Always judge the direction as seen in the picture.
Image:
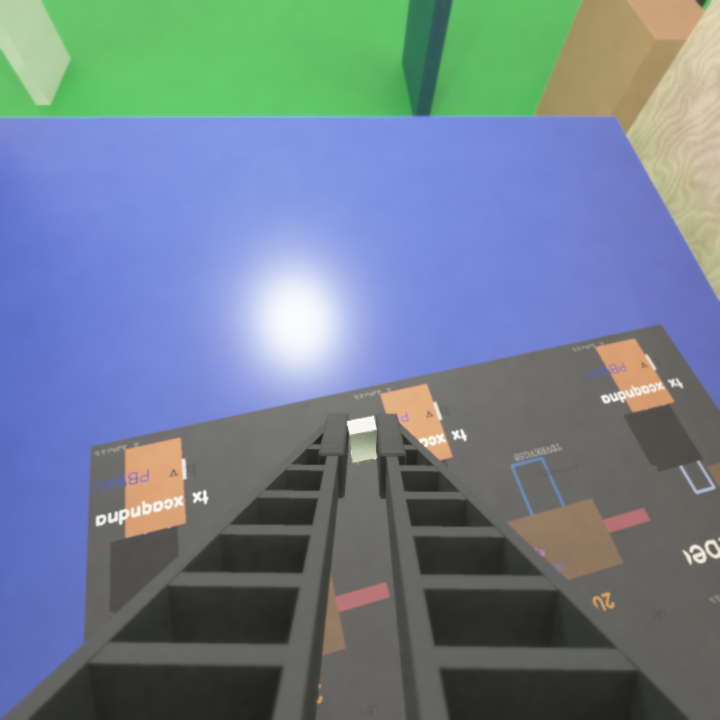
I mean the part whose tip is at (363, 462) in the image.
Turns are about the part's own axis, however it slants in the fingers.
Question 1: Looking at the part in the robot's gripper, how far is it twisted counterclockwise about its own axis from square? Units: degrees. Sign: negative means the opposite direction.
11.9
